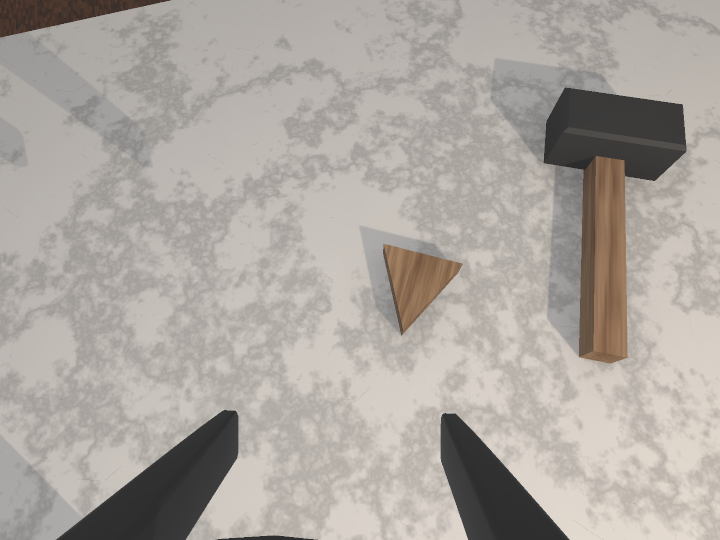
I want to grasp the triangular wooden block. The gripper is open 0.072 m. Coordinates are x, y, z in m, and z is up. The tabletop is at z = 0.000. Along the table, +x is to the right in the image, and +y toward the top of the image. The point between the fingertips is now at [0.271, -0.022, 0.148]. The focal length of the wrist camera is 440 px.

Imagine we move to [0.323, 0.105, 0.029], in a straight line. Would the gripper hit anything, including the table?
No
